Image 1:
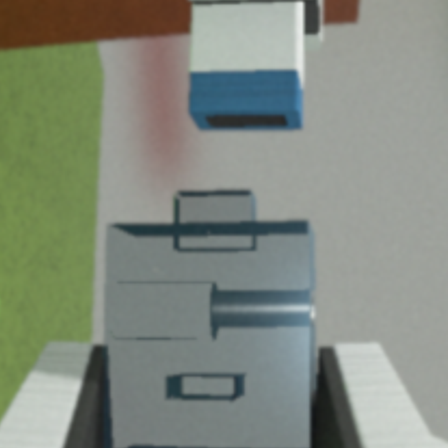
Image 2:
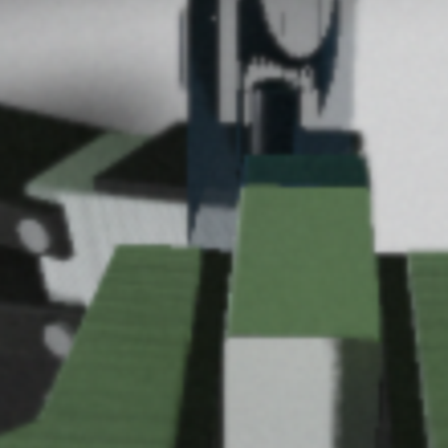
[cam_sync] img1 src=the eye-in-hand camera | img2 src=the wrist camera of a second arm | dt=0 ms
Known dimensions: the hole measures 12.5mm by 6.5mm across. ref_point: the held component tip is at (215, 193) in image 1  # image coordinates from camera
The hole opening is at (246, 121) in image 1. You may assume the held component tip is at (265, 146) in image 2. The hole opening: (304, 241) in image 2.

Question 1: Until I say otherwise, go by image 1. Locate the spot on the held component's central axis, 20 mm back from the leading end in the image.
(214, 329)
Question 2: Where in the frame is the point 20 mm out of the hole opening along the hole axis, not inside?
(243, 249)
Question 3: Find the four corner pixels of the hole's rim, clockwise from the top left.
(203, 115), (285, 114), (288, 126), (210, 127)
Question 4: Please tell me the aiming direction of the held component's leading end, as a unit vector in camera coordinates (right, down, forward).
[0.01, -0.97, 0.22]
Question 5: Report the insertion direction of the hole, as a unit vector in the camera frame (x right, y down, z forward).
[0.04, -0.97, 0.26]
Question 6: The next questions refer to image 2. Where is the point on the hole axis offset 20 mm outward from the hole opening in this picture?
(306, 151)
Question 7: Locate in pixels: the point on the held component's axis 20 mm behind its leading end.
(278, 76)
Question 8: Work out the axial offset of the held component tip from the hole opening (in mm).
12 mm
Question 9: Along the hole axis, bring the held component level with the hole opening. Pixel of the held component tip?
(261, 201)
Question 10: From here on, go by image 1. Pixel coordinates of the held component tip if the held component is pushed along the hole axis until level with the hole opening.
(218, 113)
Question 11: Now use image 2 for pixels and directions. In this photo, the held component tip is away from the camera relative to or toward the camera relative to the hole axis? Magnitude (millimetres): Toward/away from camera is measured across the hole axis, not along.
toward, 4 mm
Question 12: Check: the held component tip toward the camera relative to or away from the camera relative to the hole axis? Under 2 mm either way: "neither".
toward
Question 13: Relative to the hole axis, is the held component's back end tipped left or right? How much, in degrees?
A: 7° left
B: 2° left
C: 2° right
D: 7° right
C
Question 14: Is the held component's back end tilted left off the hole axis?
no
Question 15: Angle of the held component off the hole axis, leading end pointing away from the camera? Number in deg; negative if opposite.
-1
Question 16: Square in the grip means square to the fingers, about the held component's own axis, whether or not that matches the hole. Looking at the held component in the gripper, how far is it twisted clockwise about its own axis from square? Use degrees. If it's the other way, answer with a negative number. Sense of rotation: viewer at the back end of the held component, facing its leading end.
-10
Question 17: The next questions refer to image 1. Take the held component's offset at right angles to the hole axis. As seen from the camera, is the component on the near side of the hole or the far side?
near
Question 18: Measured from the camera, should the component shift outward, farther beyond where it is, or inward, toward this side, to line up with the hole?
Outward
